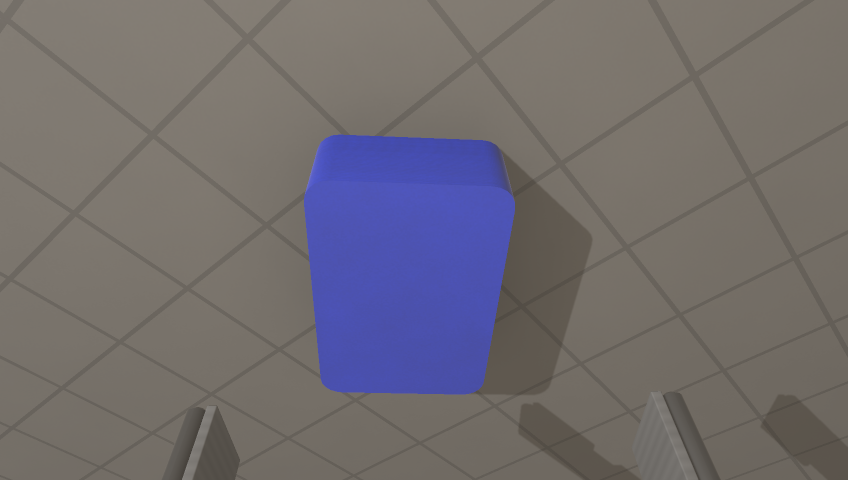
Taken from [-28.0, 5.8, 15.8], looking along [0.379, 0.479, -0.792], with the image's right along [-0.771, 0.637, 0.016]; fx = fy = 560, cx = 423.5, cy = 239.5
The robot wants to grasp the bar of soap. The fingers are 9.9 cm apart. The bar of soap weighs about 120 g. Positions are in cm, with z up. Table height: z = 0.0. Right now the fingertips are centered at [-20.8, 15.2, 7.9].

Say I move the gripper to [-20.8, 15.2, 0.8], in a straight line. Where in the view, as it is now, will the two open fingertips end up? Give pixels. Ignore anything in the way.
[283, 250] and [573, 240]

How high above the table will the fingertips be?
0.8 cm

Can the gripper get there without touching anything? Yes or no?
Yes
